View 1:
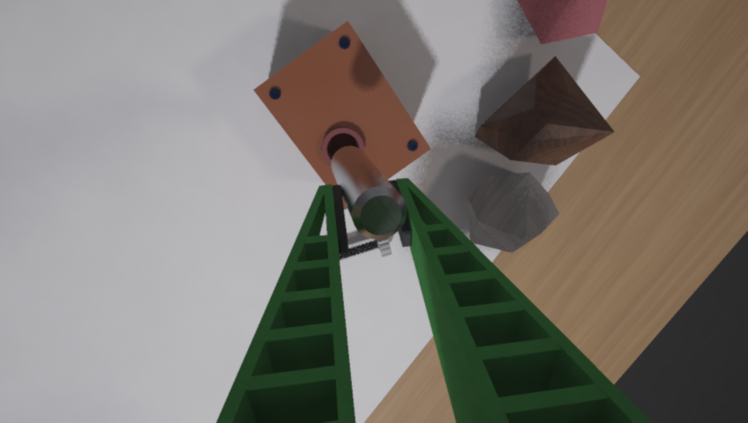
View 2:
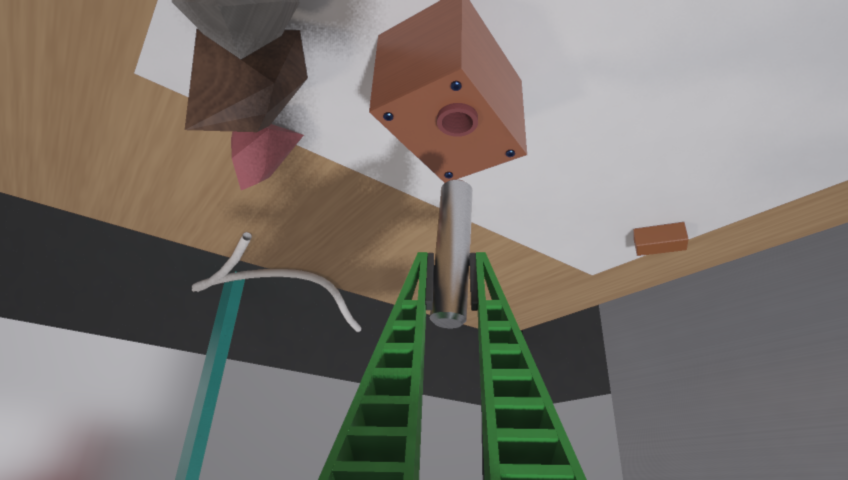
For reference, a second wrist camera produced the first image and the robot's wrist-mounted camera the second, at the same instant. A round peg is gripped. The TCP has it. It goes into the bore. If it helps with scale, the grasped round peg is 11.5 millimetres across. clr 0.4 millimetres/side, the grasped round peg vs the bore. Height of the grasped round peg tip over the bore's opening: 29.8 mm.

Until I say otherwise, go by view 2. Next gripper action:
Swing the round peg's back end 3 degrees to the right, pivoting on its tip. Then push it straight in.
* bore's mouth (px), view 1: (343, 149)
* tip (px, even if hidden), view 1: (349, 163)
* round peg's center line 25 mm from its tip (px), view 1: (361, 182)
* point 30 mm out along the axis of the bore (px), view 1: (349, 163)
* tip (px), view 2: (456, 186)
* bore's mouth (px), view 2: (457, 123)
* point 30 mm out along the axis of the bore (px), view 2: (456, 186)
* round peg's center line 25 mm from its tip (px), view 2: (452, 246)
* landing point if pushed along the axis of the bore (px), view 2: (457, 123)
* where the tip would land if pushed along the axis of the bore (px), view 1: (343, 149)
